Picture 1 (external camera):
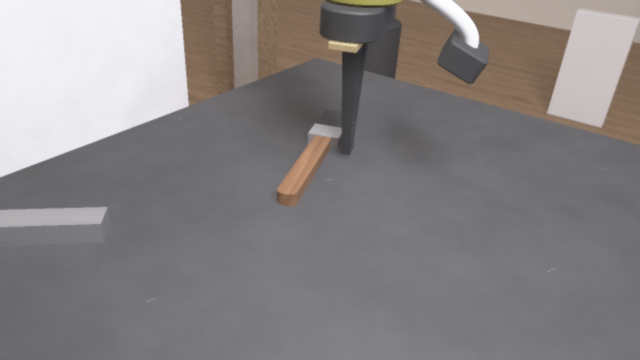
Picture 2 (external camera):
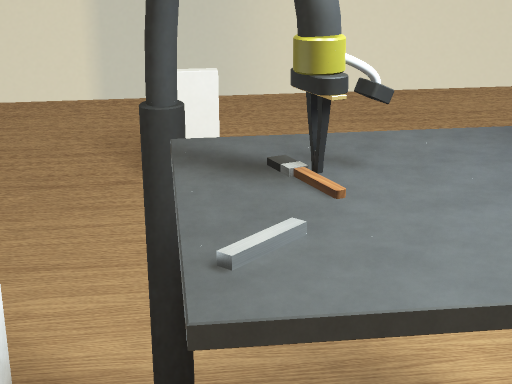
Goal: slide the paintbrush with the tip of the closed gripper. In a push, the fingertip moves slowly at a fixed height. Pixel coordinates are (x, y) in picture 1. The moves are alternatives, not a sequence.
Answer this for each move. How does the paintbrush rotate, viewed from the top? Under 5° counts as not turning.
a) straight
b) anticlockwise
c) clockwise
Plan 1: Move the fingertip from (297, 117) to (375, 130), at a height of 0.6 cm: c
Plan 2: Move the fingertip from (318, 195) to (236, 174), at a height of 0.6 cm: c
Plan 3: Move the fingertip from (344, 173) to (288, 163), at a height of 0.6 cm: c
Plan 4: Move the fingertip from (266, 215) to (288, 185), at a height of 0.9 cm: a
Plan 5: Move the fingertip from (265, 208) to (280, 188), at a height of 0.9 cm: a
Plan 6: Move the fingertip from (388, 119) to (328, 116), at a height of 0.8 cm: b
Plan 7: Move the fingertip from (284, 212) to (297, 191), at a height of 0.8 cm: a
